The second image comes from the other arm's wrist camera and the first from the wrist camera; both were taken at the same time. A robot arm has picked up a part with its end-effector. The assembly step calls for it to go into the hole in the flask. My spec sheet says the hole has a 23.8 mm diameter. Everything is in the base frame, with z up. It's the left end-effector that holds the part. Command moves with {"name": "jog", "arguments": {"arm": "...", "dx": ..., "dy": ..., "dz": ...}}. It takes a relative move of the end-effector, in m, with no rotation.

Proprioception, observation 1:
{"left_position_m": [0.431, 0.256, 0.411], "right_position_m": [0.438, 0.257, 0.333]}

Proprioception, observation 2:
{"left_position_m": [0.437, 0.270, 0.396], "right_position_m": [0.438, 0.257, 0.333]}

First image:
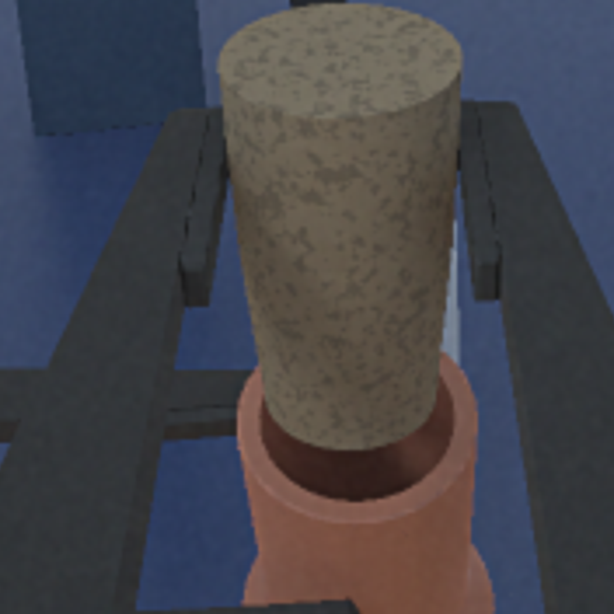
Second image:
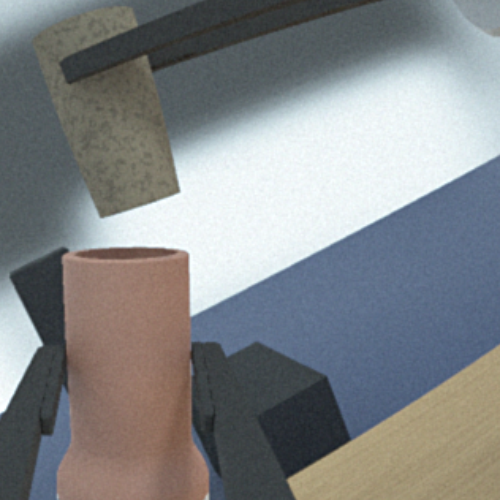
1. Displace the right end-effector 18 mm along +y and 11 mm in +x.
{"name": "jog", "arguments": {"arm": "right", "dx": 0.011, "dy": 0.018, "dz": 0.000}}
